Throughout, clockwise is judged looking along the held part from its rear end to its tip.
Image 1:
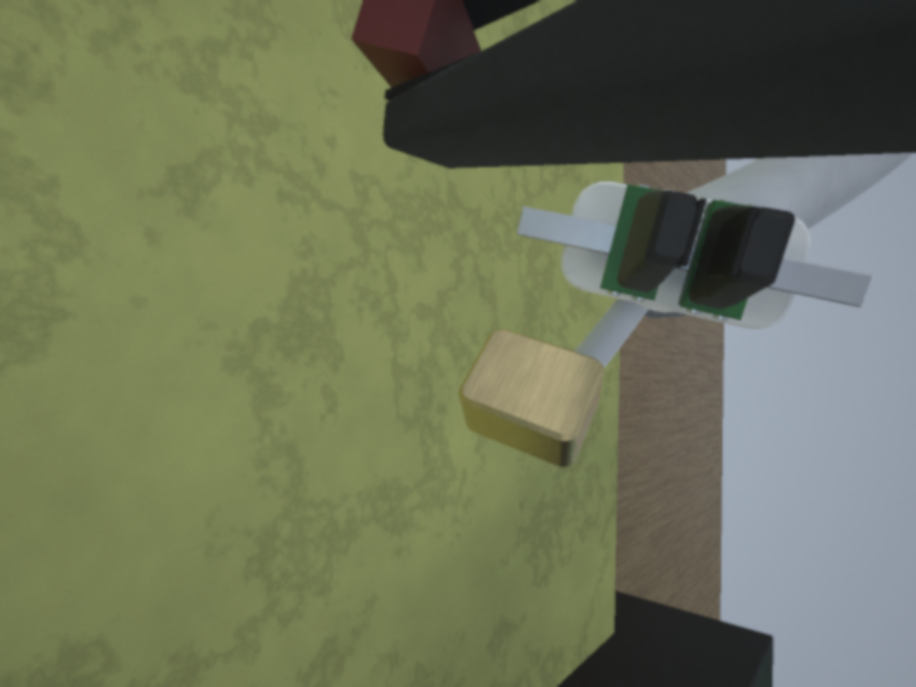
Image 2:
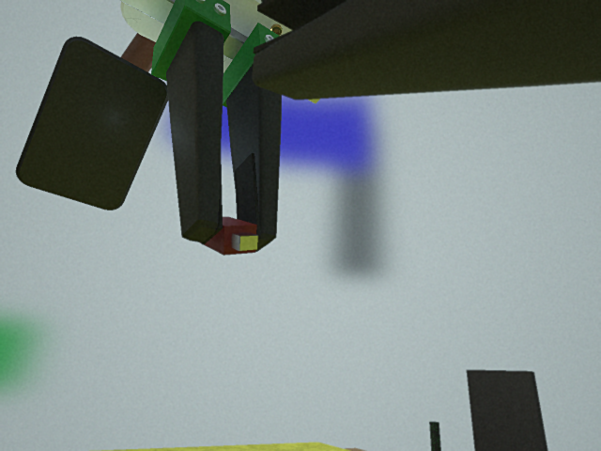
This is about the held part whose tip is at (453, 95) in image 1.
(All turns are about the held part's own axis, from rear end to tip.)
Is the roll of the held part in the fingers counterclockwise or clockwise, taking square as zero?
clockwise
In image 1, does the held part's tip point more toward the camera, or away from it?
away
